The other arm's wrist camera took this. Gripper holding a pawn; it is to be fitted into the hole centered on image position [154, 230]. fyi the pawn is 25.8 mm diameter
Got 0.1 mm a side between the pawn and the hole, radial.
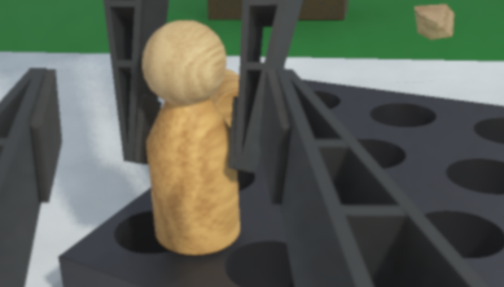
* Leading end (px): (197, 230)
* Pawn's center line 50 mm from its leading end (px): (185, 79)
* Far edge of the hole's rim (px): (154, 210)
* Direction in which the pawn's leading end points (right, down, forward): [0.10, 0.90, 0.43]
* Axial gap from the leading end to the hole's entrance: 2 mm
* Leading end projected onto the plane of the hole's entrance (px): (198, 235)
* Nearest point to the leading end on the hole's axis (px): (154, 225)
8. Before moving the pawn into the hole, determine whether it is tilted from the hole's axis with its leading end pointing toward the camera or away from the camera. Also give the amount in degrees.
Away, 2°
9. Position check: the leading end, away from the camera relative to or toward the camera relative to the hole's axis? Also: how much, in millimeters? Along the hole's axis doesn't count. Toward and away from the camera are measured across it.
Toward, 5 mm
